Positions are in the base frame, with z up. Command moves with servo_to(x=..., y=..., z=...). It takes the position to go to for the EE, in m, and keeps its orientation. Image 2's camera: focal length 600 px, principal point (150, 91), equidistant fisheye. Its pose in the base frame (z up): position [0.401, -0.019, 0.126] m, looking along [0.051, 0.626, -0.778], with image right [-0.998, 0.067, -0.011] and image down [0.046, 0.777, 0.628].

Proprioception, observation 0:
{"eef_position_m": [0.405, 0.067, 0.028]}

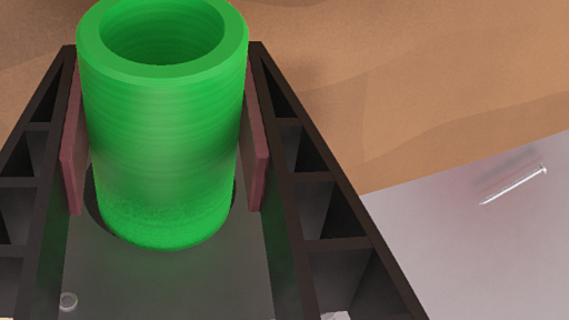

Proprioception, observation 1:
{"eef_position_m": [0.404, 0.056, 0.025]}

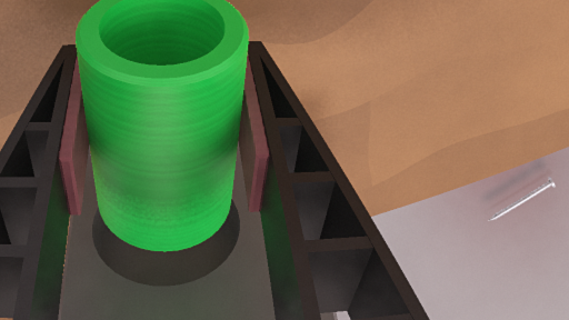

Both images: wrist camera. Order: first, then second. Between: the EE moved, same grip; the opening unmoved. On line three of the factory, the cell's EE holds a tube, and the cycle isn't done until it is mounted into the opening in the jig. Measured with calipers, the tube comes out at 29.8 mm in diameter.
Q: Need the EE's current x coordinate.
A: 0.404
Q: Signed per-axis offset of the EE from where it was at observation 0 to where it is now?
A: [-0.001, -0.011, -0.003]
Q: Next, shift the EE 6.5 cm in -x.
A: servo_to(x=0.339, y=0.056, z=0.025)
